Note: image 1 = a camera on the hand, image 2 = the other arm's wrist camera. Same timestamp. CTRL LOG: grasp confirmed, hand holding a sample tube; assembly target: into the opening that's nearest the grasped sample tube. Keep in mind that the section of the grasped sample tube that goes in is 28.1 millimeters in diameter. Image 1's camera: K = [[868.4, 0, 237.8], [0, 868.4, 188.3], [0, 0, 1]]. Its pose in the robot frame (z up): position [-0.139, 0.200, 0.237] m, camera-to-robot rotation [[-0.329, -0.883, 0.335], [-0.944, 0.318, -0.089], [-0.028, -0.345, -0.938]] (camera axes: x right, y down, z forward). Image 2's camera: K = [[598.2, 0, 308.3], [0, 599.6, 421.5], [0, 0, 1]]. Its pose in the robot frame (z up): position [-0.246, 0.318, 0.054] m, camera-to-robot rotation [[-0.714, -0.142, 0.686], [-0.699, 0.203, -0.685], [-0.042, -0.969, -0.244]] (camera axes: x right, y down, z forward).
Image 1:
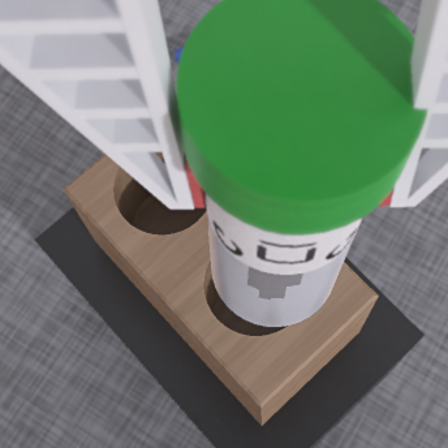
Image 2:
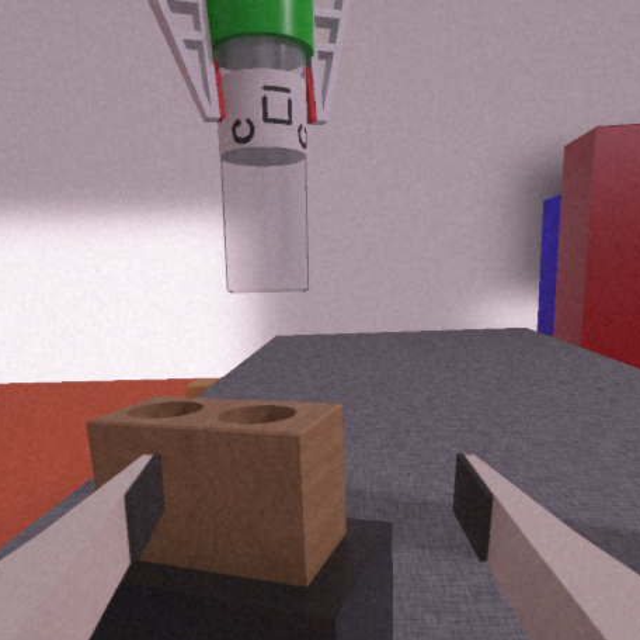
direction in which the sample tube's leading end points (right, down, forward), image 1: [-0.01, 0.37, 0.93]
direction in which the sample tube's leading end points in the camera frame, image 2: [0.02, 0.98, 0.21]
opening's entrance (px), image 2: x=257, y=414
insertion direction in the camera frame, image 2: [0.04, 0.97, 0.24]
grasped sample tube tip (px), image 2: x=268, y=292
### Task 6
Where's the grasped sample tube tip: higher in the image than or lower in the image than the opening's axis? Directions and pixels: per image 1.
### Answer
lower
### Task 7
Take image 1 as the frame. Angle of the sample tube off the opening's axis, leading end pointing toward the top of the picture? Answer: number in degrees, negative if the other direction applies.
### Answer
-1
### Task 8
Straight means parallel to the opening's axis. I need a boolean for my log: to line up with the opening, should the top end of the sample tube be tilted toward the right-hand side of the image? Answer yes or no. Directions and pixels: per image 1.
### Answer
no
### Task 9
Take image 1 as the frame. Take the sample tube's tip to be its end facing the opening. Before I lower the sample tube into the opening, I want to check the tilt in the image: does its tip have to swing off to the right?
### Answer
Yes
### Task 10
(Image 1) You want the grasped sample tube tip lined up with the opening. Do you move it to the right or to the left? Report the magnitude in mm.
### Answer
left, 4.2 mm
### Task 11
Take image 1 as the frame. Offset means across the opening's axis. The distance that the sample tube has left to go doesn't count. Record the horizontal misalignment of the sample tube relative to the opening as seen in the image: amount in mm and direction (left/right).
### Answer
4.2 mm right
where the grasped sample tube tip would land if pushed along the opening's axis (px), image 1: x=271, y=307
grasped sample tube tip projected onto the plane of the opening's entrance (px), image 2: x=275, y=415
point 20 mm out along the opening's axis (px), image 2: x=253, y=358
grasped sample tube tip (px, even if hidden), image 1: x=273, y=266
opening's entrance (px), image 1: x=256, y=283
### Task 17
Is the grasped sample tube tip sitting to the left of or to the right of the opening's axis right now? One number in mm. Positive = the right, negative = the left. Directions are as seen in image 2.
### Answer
6.4
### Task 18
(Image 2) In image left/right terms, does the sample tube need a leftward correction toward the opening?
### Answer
Yes
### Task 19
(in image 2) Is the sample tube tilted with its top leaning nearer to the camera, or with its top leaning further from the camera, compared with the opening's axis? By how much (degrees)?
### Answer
further, 2°
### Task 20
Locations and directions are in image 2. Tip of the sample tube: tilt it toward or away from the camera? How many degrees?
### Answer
Away, 2°
